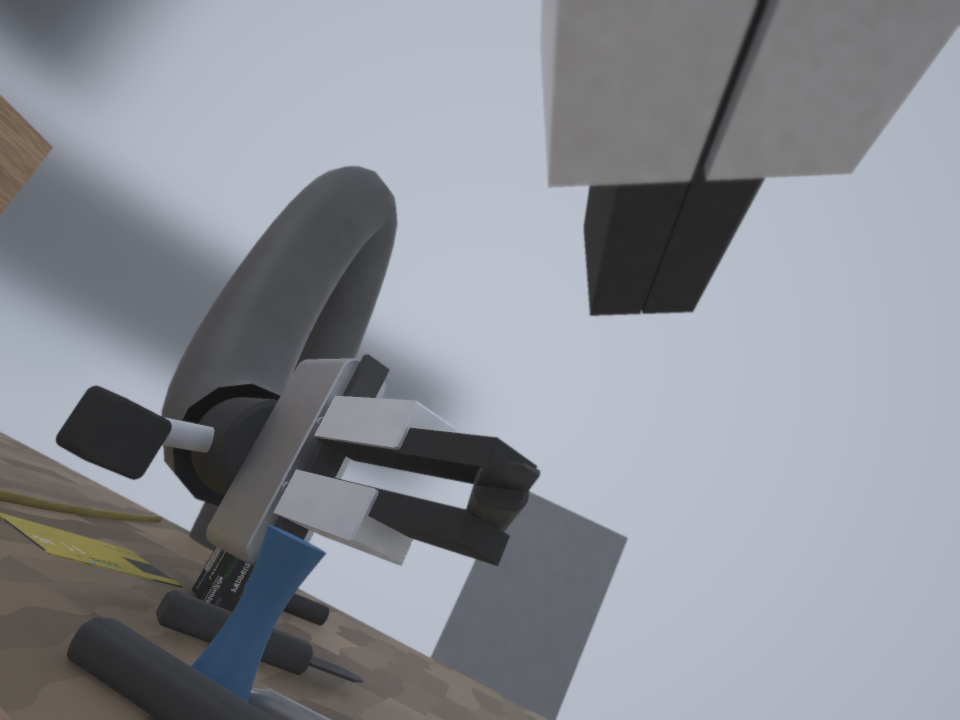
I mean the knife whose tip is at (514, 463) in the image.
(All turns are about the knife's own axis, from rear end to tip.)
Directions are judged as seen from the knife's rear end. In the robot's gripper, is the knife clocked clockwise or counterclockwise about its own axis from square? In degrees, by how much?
clockwise, 17 deg
